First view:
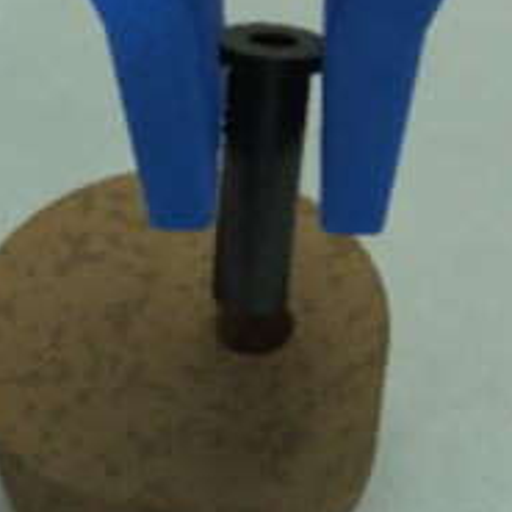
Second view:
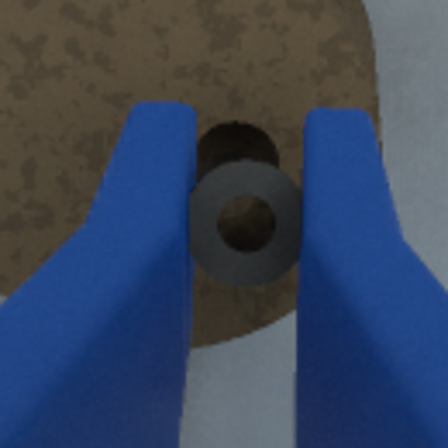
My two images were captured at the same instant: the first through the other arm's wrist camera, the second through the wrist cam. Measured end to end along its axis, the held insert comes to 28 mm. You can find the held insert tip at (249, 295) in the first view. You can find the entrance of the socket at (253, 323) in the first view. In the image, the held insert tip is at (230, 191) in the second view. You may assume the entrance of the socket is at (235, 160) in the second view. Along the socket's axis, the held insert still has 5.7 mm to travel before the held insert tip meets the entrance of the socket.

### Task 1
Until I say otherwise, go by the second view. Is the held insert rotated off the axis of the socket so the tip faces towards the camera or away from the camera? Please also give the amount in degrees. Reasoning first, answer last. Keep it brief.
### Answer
Tip at (230, 191)
20 mm back along its center line: (241, 213)
If it were straight, that would be at (222, 288)
The difference has a component of 69.2 px towards the camera
At about 9.7 px/mm, that's 69.2 / 9.7 = 7.1 mm
Its tail end leans asin(7.1 / 20) = 21° that way, so its tip points away from the camera
Final answer: Away, 21°
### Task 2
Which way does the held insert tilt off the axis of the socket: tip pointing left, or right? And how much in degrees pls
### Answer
Left, 3°
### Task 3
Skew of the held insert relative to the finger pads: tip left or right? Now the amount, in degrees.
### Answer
Left, 4°
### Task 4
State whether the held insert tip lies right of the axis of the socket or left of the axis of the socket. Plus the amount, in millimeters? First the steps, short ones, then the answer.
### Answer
Tip at (230, 191), socket at (235, 160)
Gap along the axis ≈ 5.7 mm
Pushed straight in, it lands at (232, 167)
Its miss has a component of 2.9 px left
Scale that way ≈ 9.68 px/mm
Offset = 2.9 / 9.68 = 0.3 mm
Final answer: Left, 0.3 mm
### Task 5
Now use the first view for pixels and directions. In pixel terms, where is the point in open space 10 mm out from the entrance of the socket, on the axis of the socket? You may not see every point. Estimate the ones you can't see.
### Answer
(252, 263)
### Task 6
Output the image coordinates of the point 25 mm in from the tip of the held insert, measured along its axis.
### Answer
(270, 70)
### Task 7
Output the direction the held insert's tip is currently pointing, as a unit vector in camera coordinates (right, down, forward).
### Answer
[-0.07, 0.84, 0.53]
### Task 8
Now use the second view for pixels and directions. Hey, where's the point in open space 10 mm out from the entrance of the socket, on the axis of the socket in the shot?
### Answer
(232, 203)
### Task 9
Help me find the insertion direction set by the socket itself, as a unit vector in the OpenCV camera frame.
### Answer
[0.08, -0.40, 0.91]
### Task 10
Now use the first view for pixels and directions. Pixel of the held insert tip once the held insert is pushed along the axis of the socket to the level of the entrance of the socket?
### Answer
(250, 329)
